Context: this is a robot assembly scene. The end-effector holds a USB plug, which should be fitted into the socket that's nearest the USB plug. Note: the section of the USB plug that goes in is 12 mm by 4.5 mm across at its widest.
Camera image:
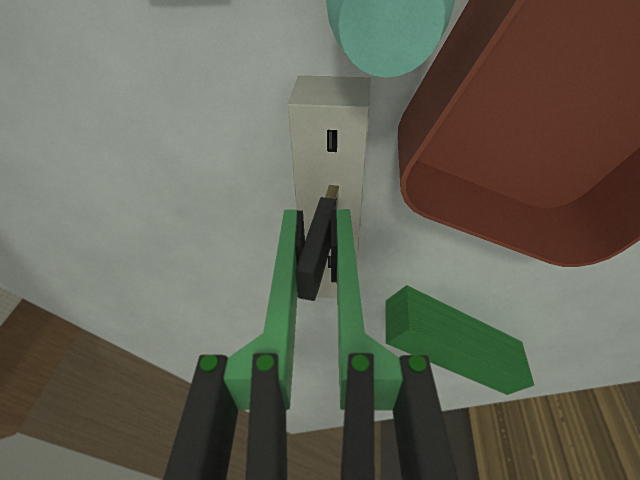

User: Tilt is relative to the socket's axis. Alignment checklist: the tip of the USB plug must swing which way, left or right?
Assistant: left
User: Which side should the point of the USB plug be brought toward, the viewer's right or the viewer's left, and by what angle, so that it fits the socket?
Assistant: The viewer's left, 6.0°
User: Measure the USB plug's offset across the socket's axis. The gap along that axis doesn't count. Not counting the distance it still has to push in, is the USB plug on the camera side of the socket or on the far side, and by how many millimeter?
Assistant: On the far side, 6 mm.
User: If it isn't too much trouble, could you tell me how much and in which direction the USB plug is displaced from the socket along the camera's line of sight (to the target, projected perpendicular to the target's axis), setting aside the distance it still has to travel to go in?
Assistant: 6 mm away from the camera
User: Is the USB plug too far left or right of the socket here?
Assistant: right
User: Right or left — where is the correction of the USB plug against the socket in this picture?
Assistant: Left
